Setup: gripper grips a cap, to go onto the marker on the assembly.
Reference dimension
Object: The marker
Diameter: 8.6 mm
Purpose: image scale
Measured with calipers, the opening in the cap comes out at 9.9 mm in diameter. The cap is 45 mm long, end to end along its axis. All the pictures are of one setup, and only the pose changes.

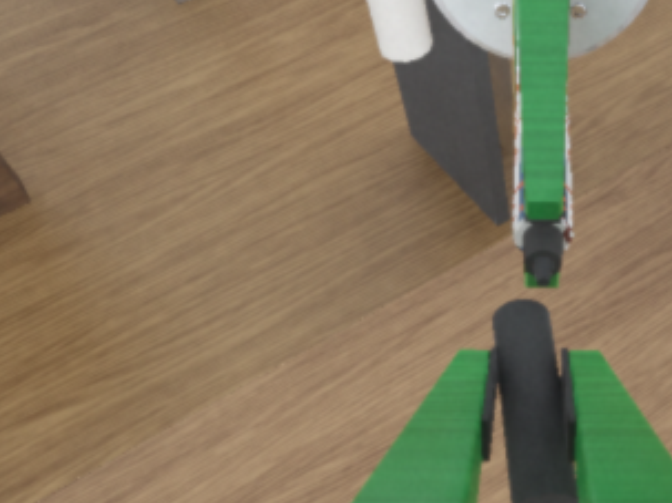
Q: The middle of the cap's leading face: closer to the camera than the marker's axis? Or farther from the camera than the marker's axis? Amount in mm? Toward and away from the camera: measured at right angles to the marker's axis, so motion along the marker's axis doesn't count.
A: farther, 9.3 mm
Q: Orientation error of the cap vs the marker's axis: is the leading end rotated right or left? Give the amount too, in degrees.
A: left, 6 deg
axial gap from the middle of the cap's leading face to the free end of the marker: 1.0 mm

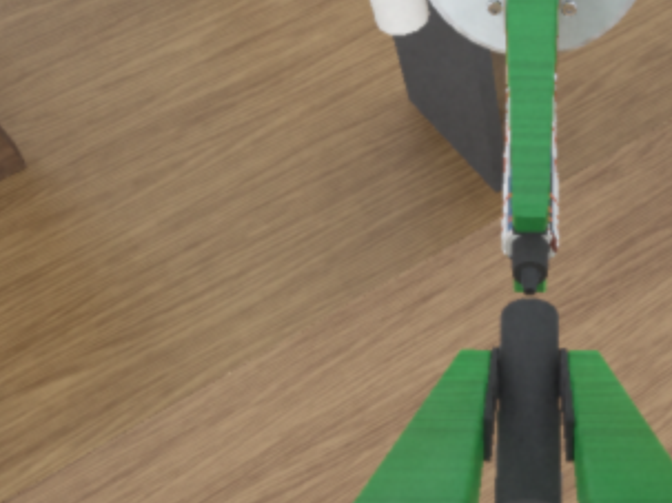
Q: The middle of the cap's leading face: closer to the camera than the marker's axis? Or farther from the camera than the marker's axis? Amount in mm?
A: 0.0 mm
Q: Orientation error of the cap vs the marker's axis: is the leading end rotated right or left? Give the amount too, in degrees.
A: 0 deg
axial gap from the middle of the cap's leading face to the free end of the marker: 6.4 mm

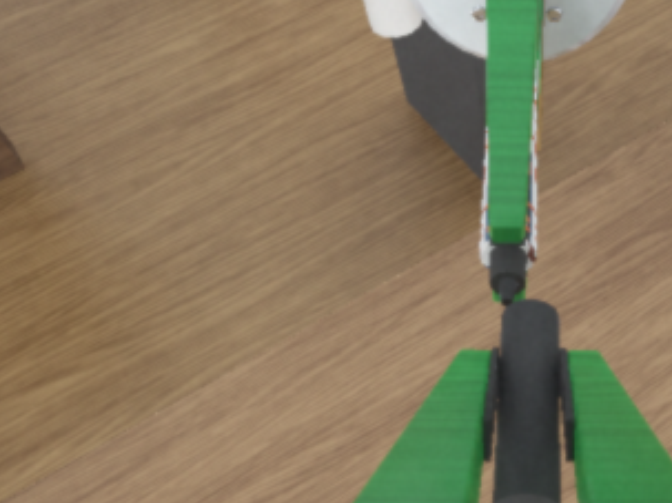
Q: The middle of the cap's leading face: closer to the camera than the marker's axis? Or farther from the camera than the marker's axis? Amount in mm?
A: closer, 0.6 mm
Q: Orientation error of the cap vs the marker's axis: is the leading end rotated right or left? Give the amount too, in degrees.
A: right, 1 deg
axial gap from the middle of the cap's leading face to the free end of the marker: 4.4 mm

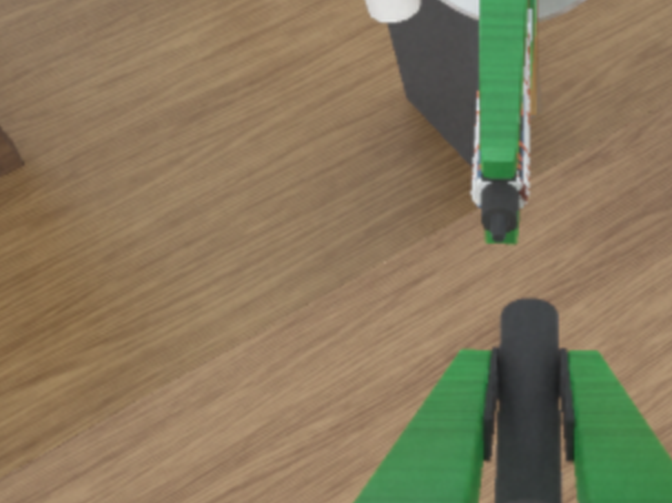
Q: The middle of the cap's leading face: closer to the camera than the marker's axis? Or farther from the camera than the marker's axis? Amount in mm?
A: farther, 6.8 mm
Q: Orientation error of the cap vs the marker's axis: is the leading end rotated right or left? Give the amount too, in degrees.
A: 0 deg
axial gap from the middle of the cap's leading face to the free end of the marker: 15.0 mm

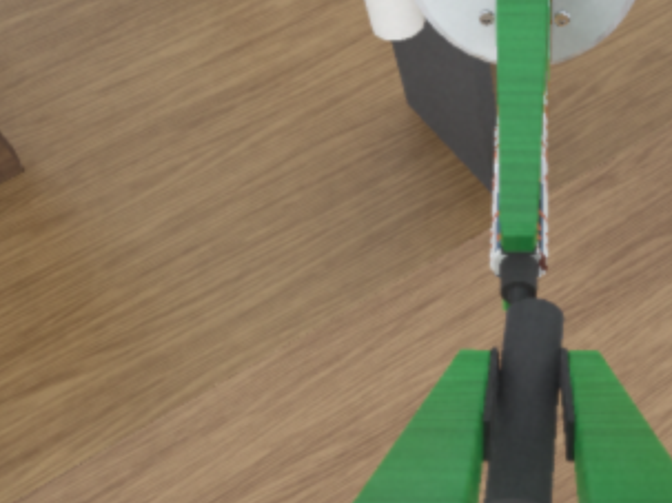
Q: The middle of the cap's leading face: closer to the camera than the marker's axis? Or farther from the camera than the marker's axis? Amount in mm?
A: farther, 0.4 mm
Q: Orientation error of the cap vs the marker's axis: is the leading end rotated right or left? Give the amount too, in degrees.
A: right, 4 deg
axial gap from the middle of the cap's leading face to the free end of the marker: 0.6 mm
